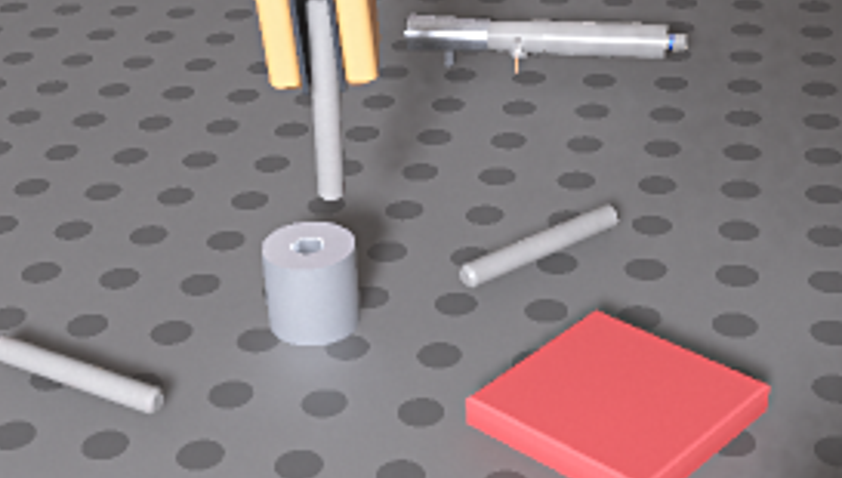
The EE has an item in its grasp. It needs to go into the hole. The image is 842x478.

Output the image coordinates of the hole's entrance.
(308, 245)

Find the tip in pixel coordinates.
(331, 196)

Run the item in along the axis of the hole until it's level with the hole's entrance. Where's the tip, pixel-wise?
(335, 239)

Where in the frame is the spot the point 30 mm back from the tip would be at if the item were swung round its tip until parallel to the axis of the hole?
(319, 43)

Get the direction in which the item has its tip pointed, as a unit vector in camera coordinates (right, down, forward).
[0.04, 0.85, 0.53]

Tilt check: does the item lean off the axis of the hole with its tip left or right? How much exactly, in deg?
Left, 1°

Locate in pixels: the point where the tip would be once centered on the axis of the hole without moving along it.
(304, 202)

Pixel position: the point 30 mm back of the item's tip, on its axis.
(323, 41)

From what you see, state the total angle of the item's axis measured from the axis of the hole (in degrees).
2°
